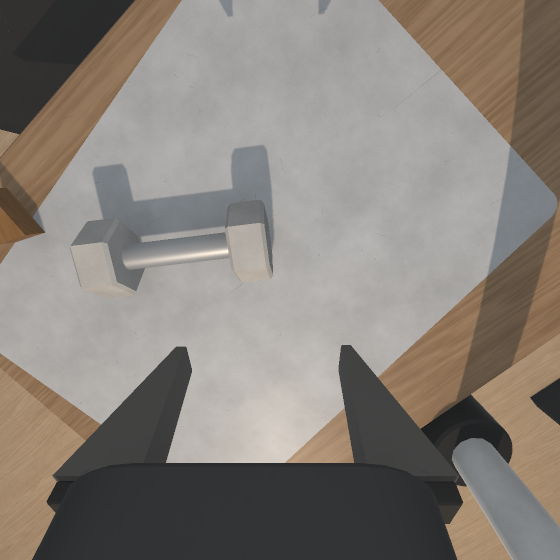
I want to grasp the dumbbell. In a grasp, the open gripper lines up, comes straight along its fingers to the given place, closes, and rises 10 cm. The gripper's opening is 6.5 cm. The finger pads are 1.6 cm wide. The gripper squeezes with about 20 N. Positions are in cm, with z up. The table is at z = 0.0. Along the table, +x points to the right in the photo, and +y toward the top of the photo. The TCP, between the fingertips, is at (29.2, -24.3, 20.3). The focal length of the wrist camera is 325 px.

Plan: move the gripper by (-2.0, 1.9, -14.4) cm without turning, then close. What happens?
It slips out of the fingers as they lift.
